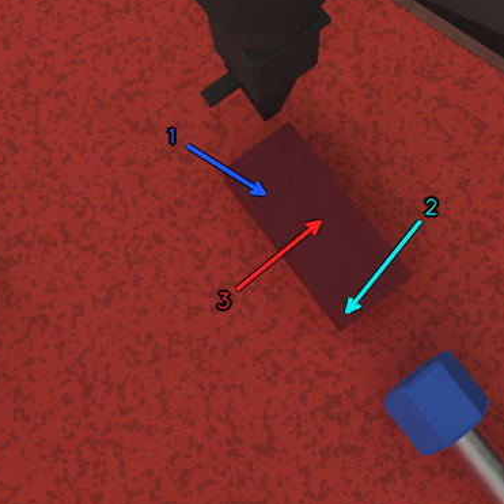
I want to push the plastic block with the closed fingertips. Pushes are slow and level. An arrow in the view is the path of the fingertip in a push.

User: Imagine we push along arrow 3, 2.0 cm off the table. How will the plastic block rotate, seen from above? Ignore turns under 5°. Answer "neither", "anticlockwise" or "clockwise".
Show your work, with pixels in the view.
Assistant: The push goes from (238, 288) to (319, 222).
In the view, it goes mostly right.
The center of mass is at (314, 227).
The push's line passes through the center of mass.
Pushing right, through the center of mass, slides it with almost no turn.
Answer: neither
